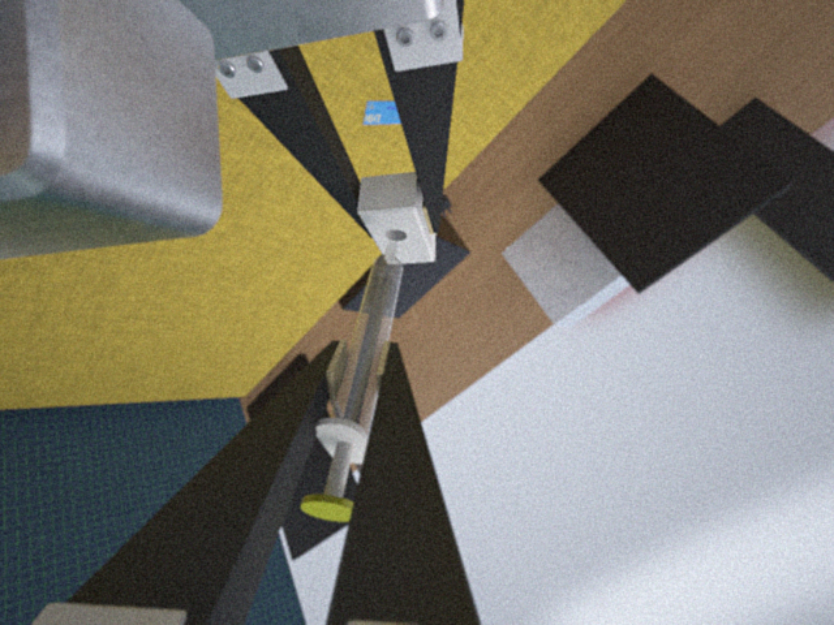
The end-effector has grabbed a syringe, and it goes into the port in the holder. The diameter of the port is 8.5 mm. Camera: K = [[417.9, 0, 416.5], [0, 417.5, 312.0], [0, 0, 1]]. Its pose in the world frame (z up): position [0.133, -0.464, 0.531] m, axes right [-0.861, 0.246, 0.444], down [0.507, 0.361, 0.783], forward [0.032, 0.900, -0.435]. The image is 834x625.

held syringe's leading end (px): (392, 245)
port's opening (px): (396, 235)
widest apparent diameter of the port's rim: 22 px
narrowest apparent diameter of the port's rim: 12 px
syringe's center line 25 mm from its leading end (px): (381, 295)
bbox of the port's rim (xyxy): [385, 229, 406, 241]
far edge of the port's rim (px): (395, 241)
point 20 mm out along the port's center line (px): (392, 282)
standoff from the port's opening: 0.99 cm
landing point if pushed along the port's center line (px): (394, 222)
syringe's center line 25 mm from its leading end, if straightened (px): (388, 310)
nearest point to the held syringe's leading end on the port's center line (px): (394, 258)
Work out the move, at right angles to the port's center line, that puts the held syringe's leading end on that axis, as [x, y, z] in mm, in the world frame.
[1.8, 8.9, -1.0]
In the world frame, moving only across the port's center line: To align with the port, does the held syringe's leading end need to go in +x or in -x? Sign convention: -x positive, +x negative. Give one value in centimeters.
-0.18
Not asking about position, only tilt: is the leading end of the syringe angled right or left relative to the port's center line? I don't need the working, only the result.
right
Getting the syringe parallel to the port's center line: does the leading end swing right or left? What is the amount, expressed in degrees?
5.9 deg left
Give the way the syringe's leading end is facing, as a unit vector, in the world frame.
[-0.45, 0.37, -0.82]
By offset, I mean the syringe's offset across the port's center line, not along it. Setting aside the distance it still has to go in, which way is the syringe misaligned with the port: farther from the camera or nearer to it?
Nearer
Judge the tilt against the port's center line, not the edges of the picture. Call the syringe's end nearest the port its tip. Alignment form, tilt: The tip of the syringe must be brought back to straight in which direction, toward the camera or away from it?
The tip must be brought back 20.7° toward the camera.
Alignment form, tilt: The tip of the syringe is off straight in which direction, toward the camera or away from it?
The tip is off straight by 20.7° away from the camera.
